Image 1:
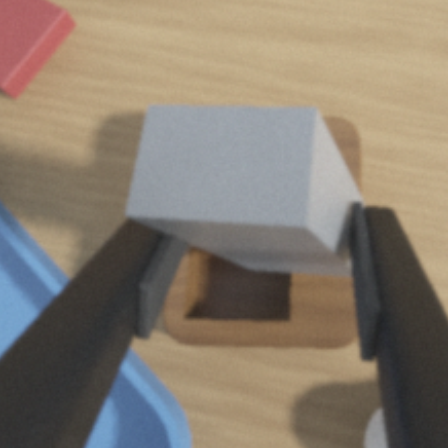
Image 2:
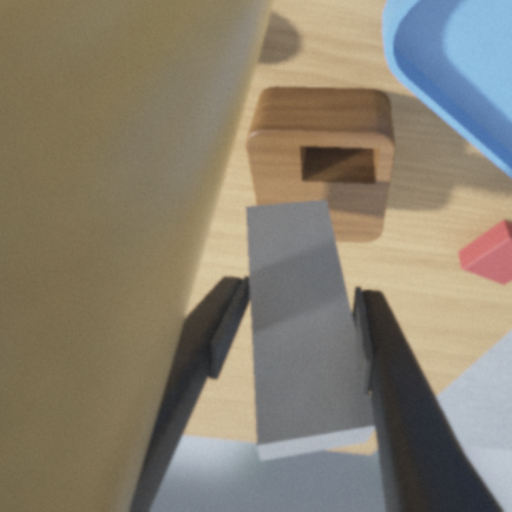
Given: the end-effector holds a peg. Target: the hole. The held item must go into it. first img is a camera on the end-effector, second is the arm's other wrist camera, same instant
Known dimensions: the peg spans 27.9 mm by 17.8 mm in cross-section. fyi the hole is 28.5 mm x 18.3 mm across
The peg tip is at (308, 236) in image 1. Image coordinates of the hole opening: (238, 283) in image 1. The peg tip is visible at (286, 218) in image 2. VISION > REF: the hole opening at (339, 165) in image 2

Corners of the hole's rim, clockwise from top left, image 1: (189, 246), (292, 249), (290, 322), (183, 319)
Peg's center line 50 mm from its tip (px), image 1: (256, 191)
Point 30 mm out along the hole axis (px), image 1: (228, 274)
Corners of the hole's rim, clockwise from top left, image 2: (299, 145), (380, 148), (375, 184), (301, 181)
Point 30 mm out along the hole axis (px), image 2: (336, 230)
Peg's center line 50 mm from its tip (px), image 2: (305, 360)
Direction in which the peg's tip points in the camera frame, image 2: [-0.16, -0.72, 0.67]
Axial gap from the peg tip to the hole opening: 18 mm
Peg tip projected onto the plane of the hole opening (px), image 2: (291, 183)
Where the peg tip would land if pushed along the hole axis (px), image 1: (306, 245)
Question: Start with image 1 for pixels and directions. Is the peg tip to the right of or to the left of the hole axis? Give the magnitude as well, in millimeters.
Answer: Right, 18 mm
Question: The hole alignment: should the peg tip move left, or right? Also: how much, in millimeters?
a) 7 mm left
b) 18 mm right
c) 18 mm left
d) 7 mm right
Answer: c
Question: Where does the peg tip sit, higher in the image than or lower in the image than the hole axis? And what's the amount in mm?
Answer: Higher, 10 mm
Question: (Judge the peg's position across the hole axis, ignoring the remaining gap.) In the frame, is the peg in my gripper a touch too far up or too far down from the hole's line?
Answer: up
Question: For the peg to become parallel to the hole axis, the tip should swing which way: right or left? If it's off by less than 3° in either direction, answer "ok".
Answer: Left
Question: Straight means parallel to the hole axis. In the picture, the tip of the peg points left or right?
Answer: right
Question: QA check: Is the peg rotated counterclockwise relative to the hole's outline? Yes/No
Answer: No
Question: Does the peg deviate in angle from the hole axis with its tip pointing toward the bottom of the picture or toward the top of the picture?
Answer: Down
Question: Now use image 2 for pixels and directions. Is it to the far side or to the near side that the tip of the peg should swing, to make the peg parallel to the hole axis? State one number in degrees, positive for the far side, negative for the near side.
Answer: 0
